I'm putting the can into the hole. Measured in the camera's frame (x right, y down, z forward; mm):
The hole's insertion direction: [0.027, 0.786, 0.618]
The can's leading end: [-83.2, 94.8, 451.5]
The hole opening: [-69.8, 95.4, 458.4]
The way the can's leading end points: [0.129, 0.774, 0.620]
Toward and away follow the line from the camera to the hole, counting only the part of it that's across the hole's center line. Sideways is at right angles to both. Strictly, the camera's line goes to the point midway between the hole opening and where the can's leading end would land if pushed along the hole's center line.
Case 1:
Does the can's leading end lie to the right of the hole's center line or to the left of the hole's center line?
left
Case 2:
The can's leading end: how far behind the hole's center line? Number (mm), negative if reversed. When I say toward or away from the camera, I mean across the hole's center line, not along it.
-1.2
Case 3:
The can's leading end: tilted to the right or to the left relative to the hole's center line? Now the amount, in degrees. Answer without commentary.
right, 5.8 degrees
